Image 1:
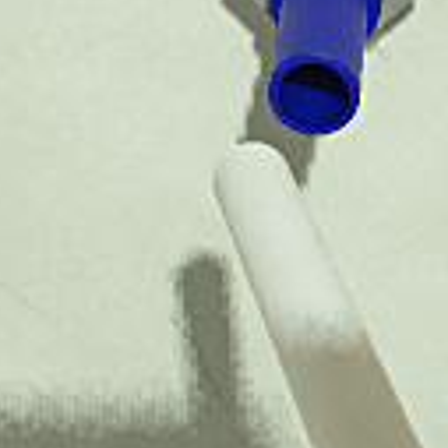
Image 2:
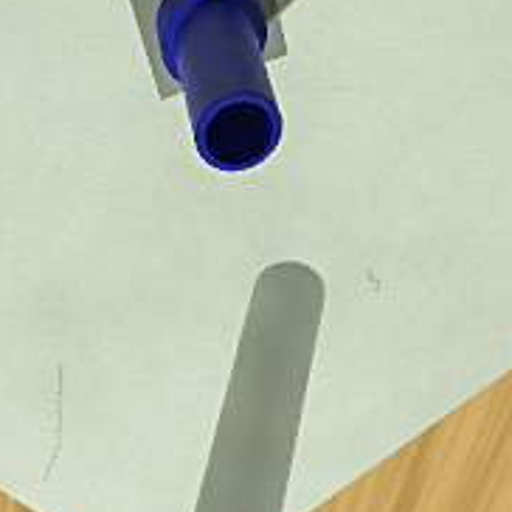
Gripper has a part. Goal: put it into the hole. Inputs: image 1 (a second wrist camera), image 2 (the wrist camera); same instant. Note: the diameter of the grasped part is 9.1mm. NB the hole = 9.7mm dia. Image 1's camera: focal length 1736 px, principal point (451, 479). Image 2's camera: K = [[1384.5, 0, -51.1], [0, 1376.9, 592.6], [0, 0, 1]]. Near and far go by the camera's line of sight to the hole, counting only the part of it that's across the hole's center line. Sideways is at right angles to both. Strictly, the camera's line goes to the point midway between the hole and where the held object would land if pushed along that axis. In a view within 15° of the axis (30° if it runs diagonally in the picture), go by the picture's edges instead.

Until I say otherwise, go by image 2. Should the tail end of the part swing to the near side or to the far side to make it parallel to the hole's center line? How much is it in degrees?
Far side, 7°
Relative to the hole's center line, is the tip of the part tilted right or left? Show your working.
Tip at (289, 292)
30 mm back along its center line: (256, 434)
If it were straight, that would be at (331, 444)
The difference has a component of 69.6 px left
At about 9.06 px/mm, that's 69.6 / 9.06 = 7.7 mm
Its tail end leans asin(7.7 / 30) = 15° that way, so its tip points right
Final answer: Right
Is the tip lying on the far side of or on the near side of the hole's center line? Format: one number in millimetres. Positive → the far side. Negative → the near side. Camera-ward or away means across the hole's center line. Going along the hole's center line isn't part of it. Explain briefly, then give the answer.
Image 2: tip at (289, 292), hole at (238, 133)
Image 1: tip at (251, 178), hole at (313, 96)
Let g be the gap along the axis, d the offset away from image 2's camera, and s the offset to the right in image 2
s ≈ 0.8 mm
In image 2 it looks 20.9 mm out along the axis: 0.5 g + 0.86 d = 20.9
In image 1 it looks 10.5 mm out along the axis: 0.47 g - 0.55 d + 0.69 s = 10.5
Solving: g = 29.5 mm, d = 7.1 mm
Final answer: 7.1
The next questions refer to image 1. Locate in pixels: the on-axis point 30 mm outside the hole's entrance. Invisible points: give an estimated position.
(298, 215)
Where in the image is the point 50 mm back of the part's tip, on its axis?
(344, 397)
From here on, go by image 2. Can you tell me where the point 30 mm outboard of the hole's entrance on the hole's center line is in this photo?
(271, 253)
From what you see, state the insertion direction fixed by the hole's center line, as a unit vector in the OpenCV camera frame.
[0.01, -0.73, 0.68]
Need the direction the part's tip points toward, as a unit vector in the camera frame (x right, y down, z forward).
[0.29, -0.69, 0.66]
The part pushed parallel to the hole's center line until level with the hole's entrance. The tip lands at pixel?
(256, 173)
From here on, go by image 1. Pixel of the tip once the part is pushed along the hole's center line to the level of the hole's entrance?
(271, 63)
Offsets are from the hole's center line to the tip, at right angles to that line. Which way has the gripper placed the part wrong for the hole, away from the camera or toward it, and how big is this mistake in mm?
Toward the camera, 3.5 mm.
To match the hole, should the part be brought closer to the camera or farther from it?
Farther
